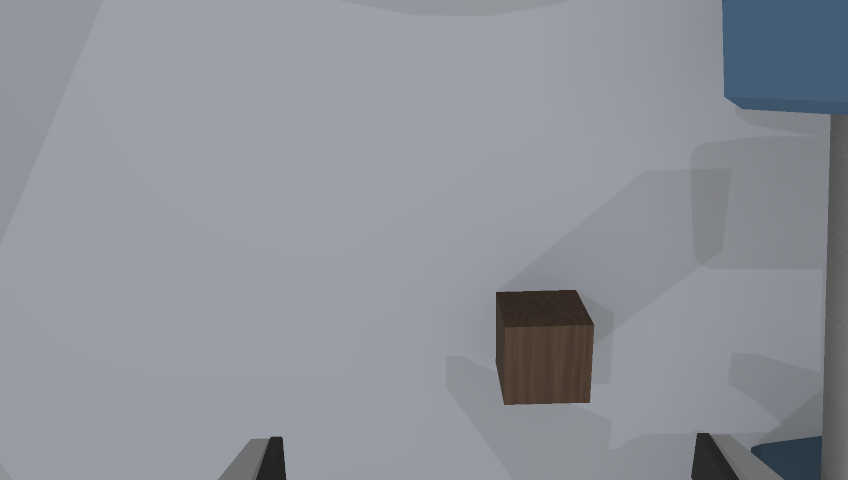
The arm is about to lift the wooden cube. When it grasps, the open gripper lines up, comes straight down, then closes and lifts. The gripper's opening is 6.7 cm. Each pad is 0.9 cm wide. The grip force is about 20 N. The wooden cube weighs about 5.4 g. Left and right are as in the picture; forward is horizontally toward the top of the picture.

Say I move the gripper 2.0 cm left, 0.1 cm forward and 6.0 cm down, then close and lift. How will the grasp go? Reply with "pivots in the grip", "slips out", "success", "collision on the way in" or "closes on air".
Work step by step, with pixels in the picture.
Open fingertips: (249, 301) and (524, 298)
Their height above the table: 1.1 cm
Way in: a finger hits the wooden cube at (535, 330).
Answer: collision on the way in

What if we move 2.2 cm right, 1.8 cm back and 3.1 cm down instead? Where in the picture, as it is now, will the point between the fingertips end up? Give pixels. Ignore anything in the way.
(576, 437)
